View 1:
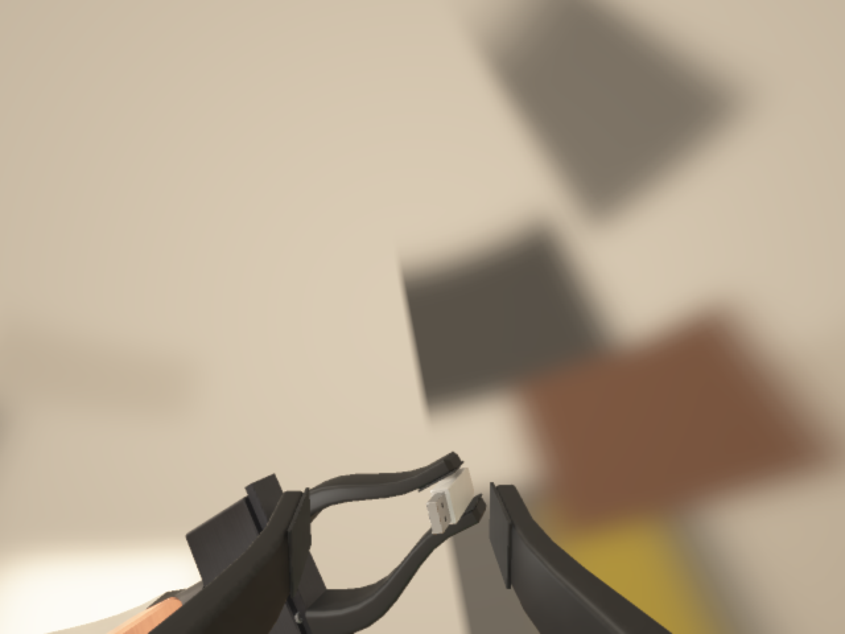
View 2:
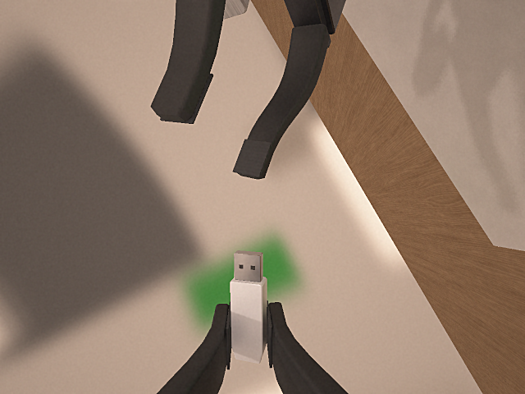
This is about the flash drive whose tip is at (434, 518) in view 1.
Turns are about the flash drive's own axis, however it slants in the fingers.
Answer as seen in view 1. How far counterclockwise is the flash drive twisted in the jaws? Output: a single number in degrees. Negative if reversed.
-18
